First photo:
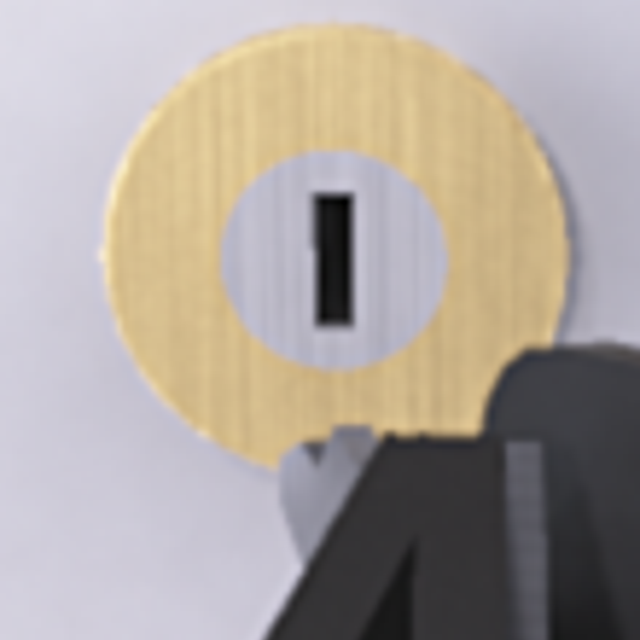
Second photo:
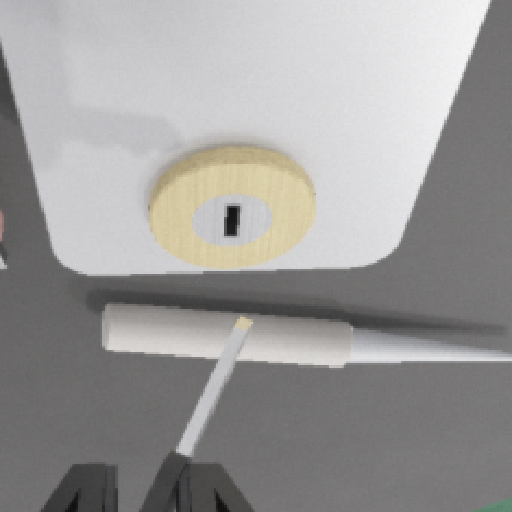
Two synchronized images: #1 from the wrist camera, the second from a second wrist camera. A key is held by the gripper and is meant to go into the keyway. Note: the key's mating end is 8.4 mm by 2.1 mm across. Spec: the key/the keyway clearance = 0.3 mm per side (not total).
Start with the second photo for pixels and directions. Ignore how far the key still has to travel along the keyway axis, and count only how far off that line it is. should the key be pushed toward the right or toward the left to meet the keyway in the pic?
toward the left
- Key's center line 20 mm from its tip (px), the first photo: (456, 544)

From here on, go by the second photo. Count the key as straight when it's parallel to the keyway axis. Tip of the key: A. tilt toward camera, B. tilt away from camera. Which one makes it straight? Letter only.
B
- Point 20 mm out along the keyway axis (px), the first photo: (317, 355)
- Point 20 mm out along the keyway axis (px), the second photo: (236, 320)
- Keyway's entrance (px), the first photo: (333, 261)
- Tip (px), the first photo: (296, 479)

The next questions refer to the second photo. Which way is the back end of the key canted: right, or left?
It's canted left.
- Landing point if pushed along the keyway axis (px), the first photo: (317, 350)
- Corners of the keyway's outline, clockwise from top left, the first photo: (311, 192), (353, 192), (355, 328), (314, 328)

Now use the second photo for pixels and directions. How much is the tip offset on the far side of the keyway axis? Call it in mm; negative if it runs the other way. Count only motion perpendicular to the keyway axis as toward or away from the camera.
-5.9
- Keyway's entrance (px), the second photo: (232, 221)
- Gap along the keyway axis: 23.8 mm
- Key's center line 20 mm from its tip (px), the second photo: (195, 431)
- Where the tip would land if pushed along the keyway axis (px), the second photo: (240, 198)
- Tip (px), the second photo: (246, 321)

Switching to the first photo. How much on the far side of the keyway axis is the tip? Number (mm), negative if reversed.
6.1

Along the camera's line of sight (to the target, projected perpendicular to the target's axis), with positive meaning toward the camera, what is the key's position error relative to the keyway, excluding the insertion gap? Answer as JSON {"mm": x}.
{"mm": -6.1}
